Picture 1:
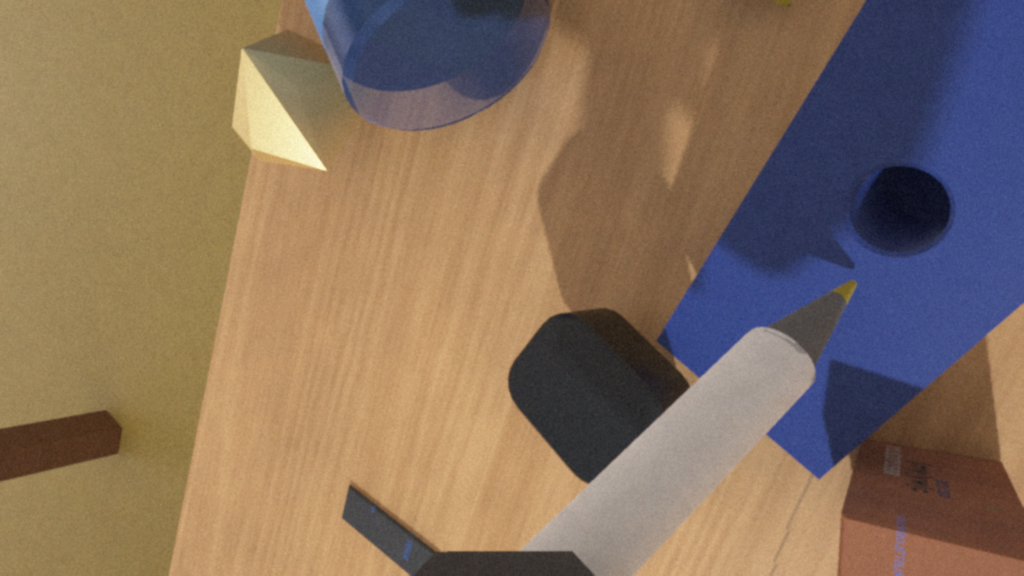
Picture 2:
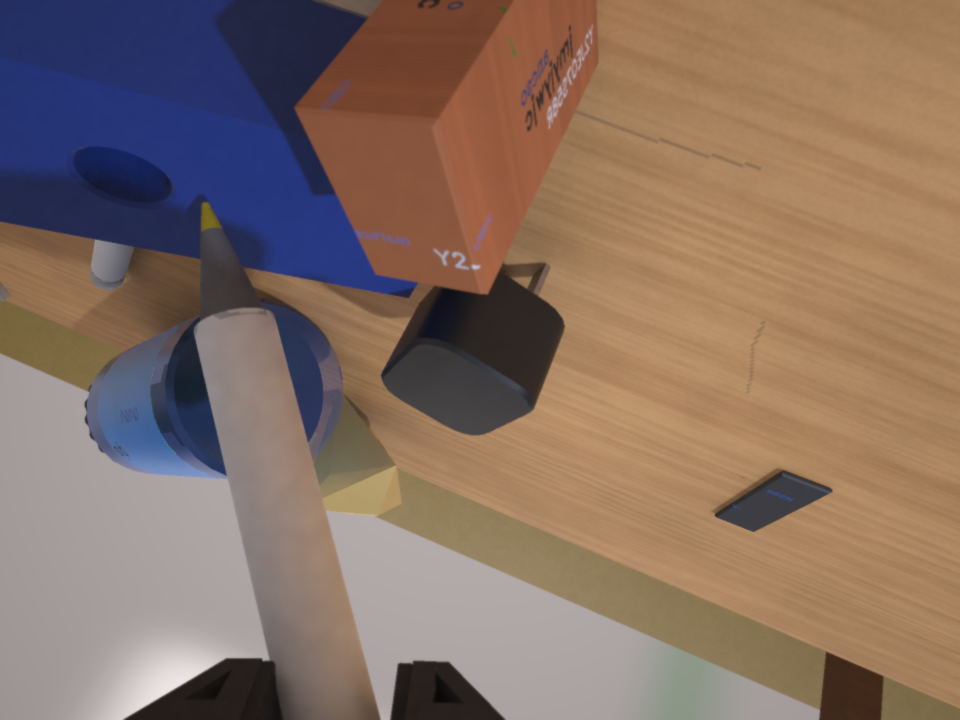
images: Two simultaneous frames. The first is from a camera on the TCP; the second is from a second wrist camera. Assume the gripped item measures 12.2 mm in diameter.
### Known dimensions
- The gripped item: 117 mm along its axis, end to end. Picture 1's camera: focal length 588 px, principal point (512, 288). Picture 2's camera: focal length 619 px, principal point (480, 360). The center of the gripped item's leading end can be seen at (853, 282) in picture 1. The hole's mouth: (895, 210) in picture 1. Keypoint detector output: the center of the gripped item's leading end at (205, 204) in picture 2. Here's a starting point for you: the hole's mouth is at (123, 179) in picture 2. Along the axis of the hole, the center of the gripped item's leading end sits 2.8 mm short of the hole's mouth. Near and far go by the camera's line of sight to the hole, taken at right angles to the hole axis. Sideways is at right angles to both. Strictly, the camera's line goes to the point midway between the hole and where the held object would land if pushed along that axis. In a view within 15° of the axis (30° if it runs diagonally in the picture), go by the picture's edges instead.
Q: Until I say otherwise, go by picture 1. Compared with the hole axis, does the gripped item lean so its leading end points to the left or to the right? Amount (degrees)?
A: 8° right

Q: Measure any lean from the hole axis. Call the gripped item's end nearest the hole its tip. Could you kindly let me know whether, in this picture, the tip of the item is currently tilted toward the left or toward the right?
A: The tip is tilted toward the right.

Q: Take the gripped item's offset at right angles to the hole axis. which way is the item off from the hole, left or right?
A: left

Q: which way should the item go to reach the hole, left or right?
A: right

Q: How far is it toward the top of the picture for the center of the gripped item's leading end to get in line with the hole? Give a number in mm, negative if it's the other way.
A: 13.1

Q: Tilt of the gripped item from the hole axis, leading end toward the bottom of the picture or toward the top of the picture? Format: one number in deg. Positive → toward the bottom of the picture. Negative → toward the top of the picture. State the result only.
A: -19

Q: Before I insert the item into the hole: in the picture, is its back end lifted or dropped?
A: Dropped

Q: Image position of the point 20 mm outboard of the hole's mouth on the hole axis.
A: (854, 244)

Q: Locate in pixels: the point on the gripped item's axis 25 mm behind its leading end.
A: (768, 369)

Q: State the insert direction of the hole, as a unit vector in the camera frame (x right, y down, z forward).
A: [0.71, -0.33, 0.63]

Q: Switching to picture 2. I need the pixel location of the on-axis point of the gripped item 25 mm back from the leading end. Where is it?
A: (239, 341)

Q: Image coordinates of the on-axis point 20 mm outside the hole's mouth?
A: (93, 287)

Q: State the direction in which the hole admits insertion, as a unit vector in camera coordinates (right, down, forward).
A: [0.02, -0.93, 0.37]

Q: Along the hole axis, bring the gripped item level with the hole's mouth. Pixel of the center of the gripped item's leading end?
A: (208, 190)

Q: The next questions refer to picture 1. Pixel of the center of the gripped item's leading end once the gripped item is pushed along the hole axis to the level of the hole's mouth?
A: (858, 277)

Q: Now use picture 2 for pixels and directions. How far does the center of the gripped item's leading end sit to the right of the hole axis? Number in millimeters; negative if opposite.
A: 12.5

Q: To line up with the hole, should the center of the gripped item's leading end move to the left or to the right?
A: Left
